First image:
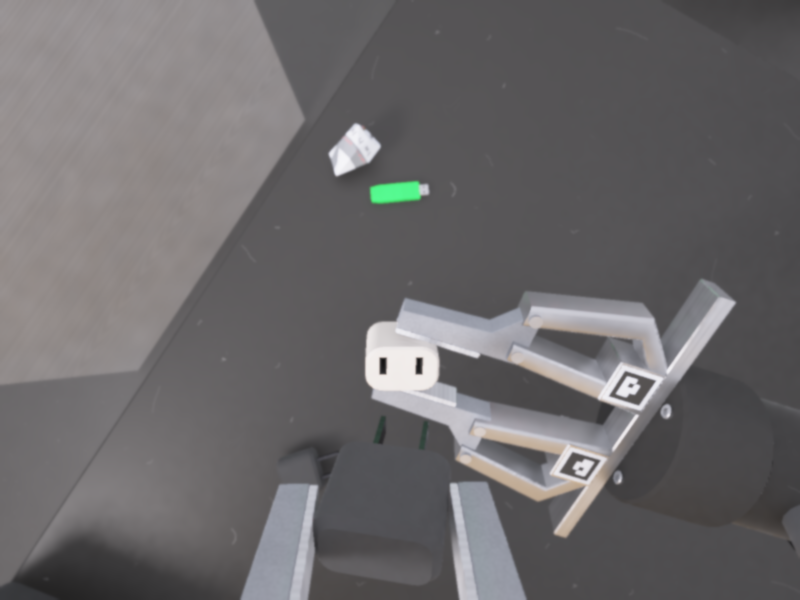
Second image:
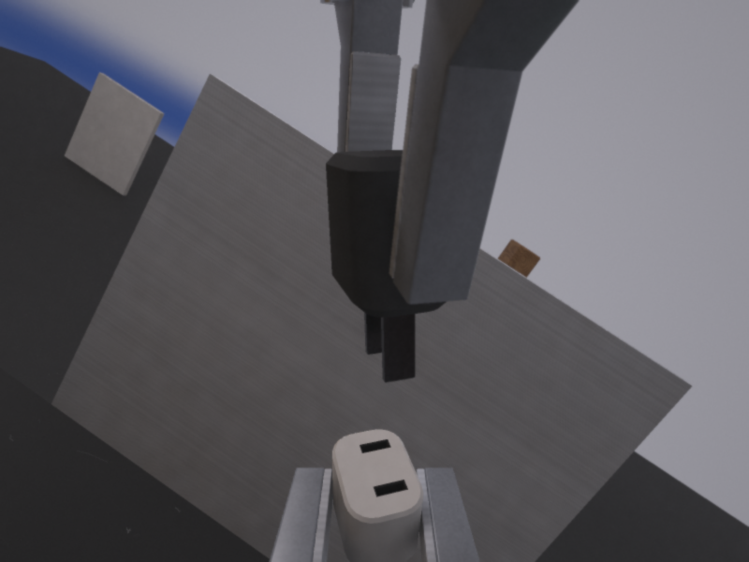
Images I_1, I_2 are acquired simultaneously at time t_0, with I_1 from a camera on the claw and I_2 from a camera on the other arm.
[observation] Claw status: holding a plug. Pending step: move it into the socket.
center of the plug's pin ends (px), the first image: [404, 425]
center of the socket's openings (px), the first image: [401, 366]
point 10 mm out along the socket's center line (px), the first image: [402, 383]
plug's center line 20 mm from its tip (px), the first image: [392, 477]
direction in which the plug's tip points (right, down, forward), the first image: [0.17, -0.45, 0.88]
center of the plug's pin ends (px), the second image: [388, 365]
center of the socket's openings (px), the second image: [382, 466]
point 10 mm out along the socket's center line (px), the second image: [384, 436]
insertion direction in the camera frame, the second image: [-0.03, 0.88, 0.48]
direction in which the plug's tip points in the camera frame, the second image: [0.03, 0.95, 0.30]
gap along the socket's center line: 31 mm
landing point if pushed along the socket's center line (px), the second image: [383, 466]
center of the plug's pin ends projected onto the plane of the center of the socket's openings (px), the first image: [401, 366]
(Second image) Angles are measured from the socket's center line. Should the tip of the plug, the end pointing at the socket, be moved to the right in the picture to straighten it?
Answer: No
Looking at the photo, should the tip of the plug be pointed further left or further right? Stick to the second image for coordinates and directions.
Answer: It should be pointed further left.
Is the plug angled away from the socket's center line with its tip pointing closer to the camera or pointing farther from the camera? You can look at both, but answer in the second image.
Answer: closer
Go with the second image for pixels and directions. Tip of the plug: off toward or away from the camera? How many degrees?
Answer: Toward, 10°
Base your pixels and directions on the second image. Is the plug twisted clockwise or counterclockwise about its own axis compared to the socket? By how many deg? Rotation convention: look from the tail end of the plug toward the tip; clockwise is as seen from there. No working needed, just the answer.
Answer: 0°
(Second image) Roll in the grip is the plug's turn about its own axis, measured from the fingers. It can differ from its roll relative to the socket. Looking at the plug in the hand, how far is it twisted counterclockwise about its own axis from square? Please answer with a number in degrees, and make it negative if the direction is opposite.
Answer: 0
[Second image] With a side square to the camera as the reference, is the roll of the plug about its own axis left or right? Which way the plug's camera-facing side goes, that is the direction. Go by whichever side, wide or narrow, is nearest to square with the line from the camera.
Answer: right
